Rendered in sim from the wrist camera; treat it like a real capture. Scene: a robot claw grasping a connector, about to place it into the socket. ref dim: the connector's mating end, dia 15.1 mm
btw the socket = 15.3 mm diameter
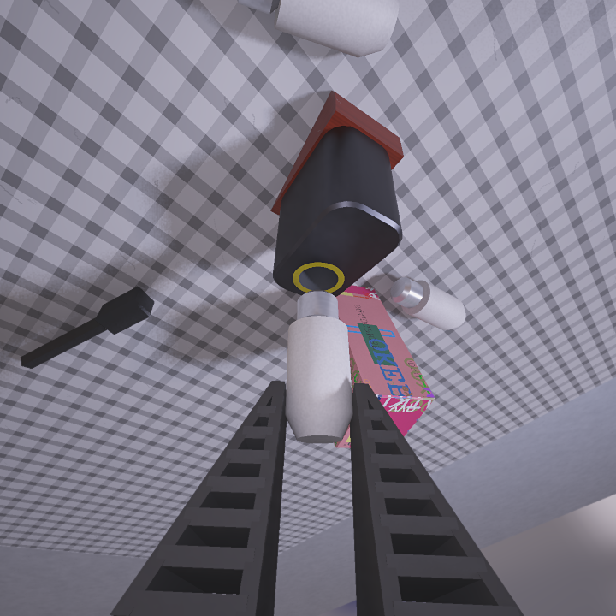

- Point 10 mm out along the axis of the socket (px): (318, 300)
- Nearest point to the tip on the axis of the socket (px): (318, 294)
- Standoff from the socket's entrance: 7.3 mm

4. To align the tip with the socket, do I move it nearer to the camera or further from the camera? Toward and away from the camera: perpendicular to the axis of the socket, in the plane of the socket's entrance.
Nearer

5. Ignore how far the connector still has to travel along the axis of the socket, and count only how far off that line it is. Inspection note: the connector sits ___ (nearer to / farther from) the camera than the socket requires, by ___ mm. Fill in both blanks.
Farther from, 1.8 mm
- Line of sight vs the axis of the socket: 52°
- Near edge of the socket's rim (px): (318, 266)
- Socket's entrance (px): (318, 279)
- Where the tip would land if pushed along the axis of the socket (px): (317, 282)

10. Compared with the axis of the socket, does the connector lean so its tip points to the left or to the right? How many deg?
2° left
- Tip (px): (317, 297)
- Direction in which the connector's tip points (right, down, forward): [0.00, -0.85, 0.52]
